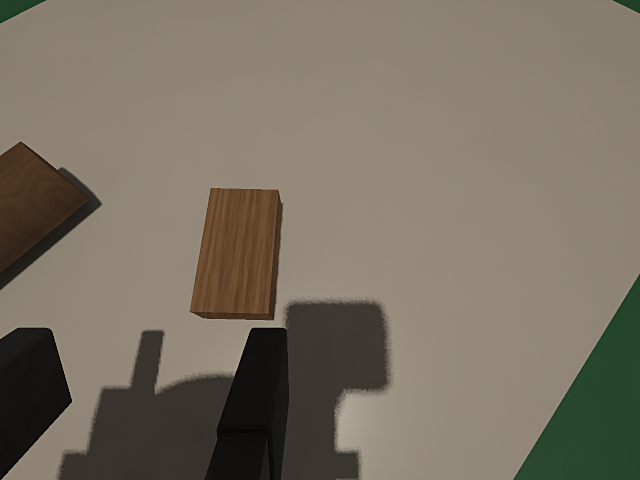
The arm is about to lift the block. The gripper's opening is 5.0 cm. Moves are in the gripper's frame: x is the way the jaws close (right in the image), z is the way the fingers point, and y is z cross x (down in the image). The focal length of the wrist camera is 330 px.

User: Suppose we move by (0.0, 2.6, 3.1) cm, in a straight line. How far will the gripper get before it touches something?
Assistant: All the way
